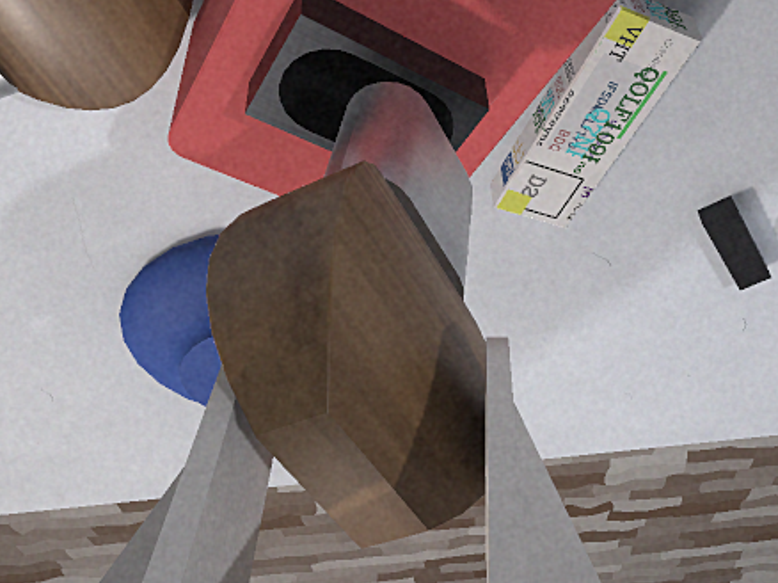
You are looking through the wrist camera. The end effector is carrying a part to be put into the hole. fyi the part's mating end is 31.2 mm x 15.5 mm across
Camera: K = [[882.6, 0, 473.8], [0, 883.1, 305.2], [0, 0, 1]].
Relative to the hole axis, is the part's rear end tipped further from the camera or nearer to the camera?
Nearer
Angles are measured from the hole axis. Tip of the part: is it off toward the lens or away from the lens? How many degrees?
Away from the lens, 9°
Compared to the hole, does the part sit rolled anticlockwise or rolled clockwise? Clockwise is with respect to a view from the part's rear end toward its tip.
Clockwise
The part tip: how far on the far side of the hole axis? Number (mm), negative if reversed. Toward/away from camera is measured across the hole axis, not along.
-1
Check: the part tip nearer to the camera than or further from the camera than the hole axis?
Nearer
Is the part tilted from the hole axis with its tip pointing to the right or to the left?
Right
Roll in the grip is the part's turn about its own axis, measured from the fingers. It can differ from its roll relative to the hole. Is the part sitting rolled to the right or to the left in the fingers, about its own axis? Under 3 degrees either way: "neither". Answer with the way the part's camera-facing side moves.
Left
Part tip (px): [411, 153]
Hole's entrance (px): [368, 111]
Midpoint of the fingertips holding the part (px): [379, 361]
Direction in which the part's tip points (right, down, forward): [0.05, -0.64, 0.76]
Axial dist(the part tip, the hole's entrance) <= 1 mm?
No
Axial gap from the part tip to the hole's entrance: 14 mm
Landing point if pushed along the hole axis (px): [408, 106]
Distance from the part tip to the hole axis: 8 mm
